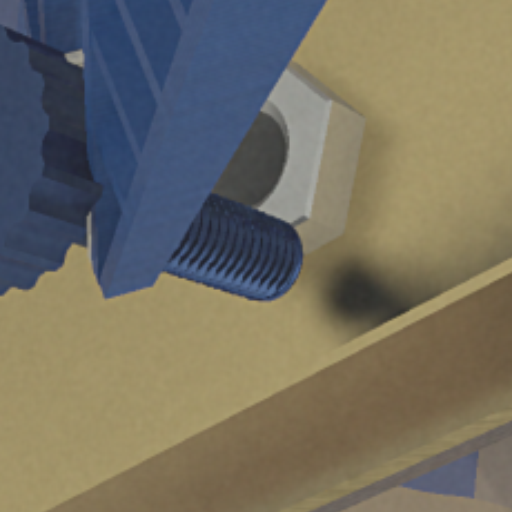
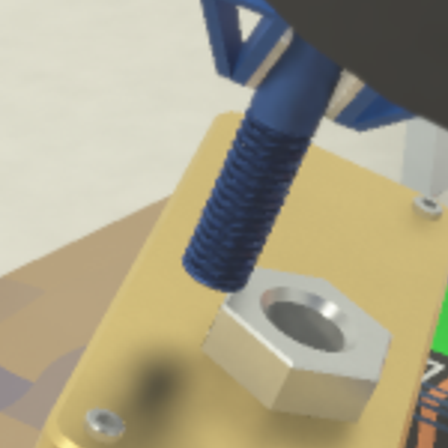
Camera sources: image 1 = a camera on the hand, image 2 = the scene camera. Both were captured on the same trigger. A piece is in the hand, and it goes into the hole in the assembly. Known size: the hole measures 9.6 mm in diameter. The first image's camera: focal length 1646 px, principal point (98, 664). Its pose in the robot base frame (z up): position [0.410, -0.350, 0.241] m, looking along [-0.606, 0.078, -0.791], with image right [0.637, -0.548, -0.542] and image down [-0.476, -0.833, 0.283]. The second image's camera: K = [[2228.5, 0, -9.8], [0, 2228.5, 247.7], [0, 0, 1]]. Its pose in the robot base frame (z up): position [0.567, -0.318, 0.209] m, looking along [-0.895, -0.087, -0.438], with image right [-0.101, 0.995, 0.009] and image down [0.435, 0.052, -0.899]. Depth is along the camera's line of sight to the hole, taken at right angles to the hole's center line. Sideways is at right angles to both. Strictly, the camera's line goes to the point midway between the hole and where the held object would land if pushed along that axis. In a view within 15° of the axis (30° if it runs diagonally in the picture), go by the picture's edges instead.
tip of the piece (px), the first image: (270, 261)
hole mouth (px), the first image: (237, 157)
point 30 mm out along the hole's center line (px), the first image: (25, 60)
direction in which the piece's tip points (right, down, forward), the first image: [0.65, 0.01, 0.76]
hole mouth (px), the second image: (309, 319)
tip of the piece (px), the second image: (213, 273)
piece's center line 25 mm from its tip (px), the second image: (298, 82)
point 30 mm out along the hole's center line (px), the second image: (423, 92)
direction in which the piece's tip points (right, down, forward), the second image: [-0.31, 0.81, 0.49]
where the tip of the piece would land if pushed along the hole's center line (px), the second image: (211, 277)
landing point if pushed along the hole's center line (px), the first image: (273, 262)

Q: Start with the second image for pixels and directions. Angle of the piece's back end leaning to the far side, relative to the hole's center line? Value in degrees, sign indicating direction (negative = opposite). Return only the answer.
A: 0

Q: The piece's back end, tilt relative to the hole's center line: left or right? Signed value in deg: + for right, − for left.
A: -1

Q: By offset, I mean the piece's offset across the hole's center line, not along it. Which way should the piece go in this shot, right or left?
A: It should go right.

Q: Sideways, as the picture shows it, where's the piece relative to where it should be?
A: Too far left

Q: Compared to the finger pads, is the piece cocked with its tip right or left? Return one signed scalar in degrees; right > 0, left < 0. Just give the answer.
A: 2

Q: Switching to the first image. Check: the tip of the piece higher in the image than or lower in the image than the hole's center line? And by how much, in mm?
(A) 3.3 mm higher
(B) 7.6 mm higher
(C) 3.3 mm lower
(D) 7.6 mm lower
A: D

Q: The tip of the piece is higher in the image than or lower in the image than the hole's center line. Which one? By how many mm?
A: lower, 7.6 mm
